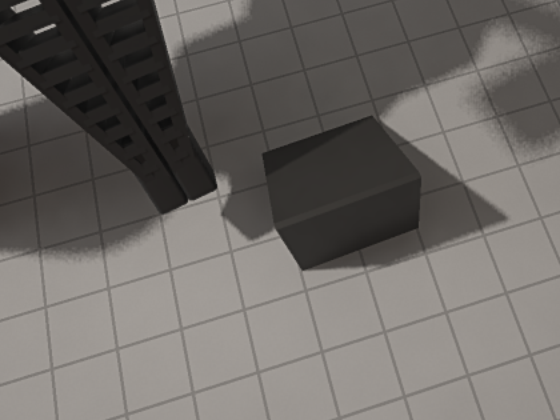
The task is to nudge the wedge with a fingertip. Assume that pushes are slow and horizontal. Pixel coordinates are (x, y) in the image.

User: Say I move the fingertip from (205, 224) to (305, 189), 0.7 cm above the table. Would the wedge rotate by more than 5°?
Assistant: Yes
